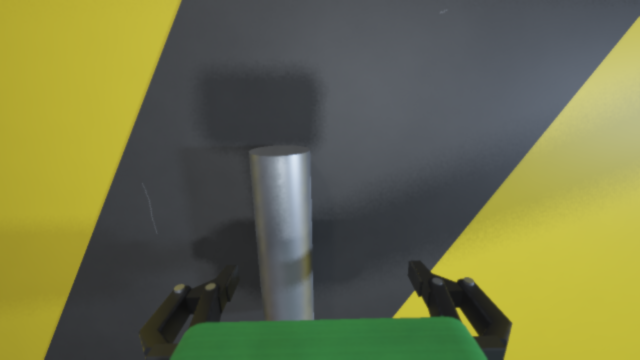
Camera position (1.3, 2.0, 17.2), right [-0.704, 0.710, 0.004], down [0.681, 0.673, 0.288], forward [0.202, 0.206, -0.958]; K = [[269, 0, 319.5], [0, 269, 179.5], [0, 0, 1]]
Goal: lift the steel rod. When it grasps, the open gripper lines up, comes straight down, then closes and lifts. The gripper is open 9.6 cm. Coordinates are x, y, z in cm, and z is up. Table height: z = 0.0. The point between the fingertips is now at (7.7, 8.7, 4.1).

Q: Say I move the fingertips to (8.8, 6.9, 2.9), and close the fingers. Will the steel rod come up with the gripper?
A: No.

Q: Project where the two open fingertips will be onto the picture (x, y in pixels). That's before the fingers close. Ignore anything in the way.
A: (208, 253) and (367, 249)

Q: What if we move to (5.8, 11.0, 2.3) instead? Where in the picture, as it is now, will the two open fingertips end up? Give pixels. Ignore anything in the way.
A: (293, 259) and (445, 255)

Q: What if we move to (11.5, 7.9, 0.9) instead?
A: (207, 270) and (344, 267)

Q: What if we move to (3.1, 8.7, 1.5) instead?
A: (297, 202) and (451, 198)

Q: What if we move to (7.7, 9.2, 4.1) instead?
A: (244, 277) and (412, 272)
